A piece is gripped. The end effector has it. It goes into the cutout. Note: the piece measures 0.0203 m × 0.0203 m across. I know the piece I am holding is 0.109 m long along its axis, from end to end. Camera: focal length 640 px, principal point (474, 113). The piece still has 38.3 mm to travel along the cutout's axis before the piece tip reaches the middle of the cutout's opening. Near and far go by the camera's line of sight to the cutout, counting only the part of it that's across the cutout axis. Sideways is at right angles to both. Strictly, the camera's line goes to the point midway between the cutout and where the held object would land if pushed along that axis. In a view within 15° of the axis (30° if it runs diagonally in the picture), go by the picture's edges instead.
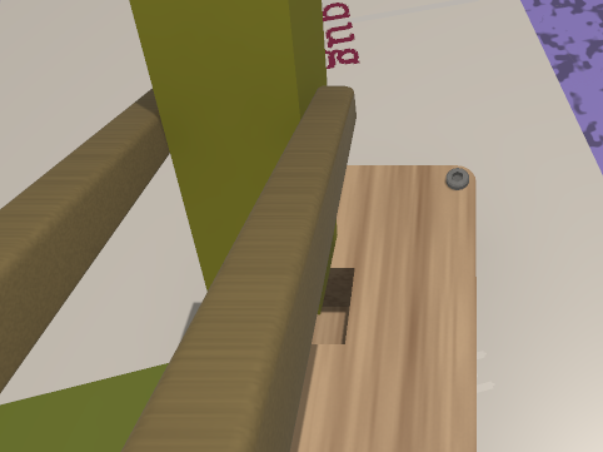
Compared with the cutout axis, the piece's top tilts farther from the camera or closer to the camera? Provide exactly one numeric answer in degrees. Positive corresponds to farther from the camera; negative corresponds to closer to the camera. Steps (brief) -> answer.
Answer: Leading end at (279, 273)
50 mm back along its center line: (247, 68)
If it were straight, that would be at (198, 119)
The difference has a component of 35.1 px farther from the camera
At about 4.74 px/mm, that's 35.1 / 4.74 = 7.4 mm
Its top leans asin(7.4 / 50) = 9° that way, so its leading end points closer to the camera
So: 9

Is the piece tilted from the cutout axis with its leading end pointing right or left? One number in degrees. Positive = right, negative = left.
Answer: -11

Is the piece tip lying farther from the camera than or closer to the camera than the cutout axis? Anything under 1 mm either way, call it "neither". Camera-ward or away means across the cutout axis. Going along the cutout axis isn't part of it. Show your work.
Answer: Leading end at (279, 273), cutout at (310, 304)
Gap along the axis ≈ 38.3 mm
Pushed straight in, it lands at (315, 341)
Its miss has a component of 34.2 px closer to the camera
Scale that way ≈ 3.59 px/mm
Offset = 34.2 / 3.59 = 9.5 mm
So: closer

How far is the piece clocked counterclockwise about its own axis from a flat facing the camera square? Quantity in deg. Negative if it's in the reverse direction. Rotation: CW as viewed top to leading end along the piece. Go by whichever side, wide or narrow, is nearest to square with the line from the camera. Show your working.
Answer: Across its leading end, its midline runs from (234, 271) to (323, 275)
Square to the camera, that would run from (233, 283) to (323, 263)
So it's rolled about 20° clockwise
So: -20

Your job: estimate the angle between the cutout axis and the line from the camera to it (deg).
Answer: 27°

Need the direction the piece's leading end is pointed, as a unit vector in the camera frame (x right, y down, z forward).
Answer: [-0.08, 0.79, 0.60]

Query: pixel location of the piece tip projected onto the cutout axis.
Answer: (275, 232)

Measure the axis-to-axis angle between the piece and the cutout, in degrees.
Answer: 14°
